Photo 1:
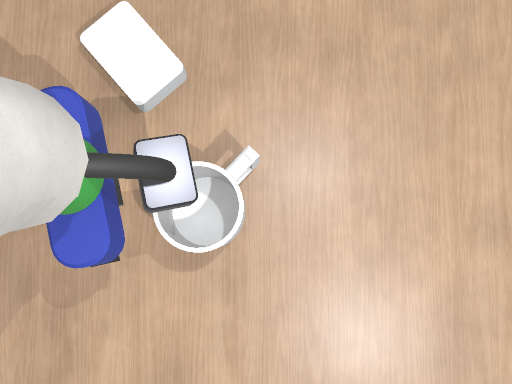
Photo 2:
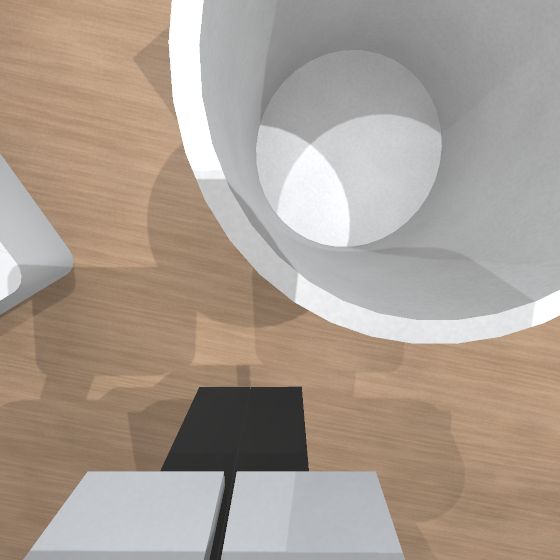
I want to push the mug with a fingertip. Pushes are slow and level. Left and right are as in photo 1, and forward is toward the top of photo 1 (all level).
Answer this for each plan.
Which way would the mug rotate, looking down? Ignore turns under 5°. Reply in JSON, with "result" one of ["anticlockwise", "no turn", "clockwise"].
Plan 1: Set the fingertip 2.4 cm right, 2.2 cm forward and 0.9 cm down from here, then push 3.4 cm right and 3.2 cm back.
{"result": "anticlockwise"}
